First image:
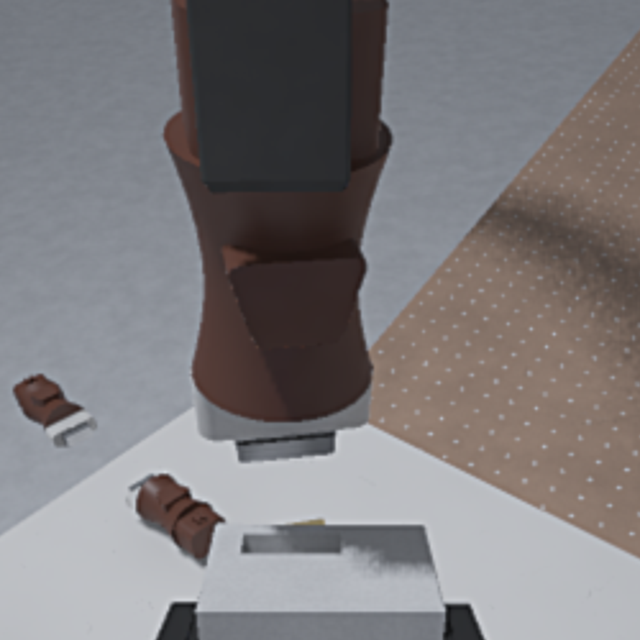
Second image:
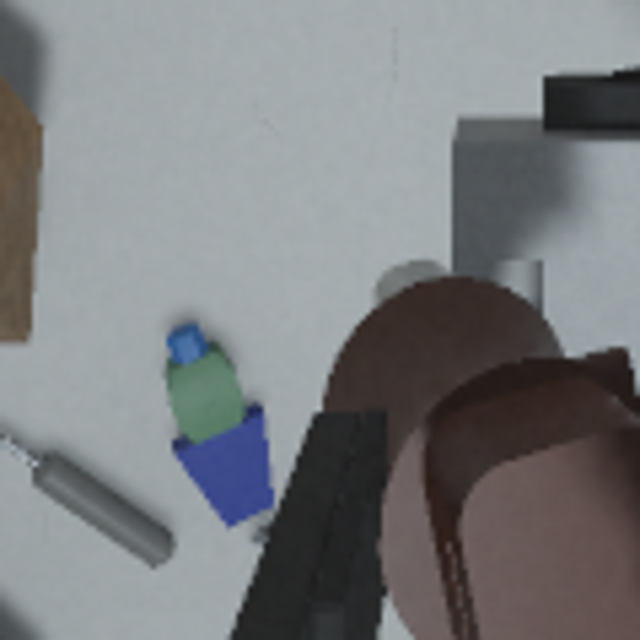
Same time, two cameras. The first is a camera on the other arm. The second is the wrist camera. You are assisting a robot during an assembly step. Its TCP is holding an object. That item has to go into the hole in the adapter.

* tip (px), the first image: [283, 446]
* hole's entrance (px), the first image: [291, 544]
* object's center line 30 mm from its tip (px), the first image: [281, 275]
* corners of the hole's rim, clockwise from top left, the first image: [243, 533], [341, 534], [342, 554], [239, 554]
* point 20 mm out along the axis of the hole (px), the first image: [289, 430]
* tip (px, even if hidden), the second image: [420, 370]
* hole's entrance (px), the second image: [515, 327]
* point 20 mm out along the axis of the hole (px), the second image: [515, 376]
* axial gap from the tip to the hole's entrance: 12.9 mm
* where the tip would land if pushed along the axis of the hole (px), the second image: [426, 338]
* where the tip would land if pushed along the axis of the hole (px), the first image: [285, 514]
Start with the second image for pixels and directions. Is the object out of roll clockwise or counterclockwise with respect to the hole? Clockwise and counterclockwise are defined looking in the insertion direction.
counterclockwise
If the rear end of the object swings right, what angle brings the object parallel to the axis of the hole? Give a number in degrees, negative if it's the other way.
-16
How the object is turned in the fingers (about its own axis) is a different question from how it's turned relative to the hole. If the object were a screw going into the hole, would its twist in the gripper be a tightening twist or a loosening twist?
It would be a loosening twist of 11 degrees.
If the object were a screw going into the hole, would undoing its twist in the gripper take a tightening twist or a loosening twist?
It would take a tightening twist of 11 degrees.
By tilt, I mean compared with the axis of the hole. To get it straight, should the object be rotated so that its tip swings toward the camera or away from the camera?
Toward the camera
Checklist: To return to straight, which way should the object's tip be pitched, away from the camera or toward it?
The tip should be pitched 3° toward the camera.
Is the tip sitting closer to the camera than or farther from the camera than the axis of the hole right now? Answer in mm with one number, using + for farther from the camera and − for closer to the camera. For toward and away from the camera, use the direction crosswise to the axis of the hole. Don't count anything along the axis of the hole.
2.5
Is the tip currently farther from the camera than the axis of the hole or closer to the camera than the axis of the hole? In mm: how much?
farther, 2.5 mm
